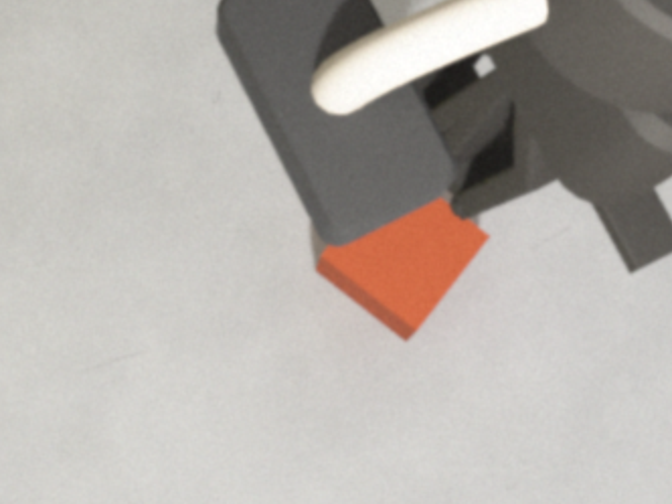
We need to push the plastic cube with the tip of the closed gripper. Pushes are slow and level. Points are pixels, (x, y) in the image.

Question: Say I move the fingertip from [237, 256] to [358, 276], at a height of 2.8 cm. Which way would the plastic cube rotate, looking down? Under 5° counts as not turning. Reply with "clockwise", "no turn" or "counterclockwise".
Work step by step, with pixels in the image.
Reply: In the image, it goes mostly right.
The center of mass is at [400, 254].
The push's line passes below the center of mass.
Pushing right, below the center of mass, turns it counterclockwise.
Answer: counterclockwise
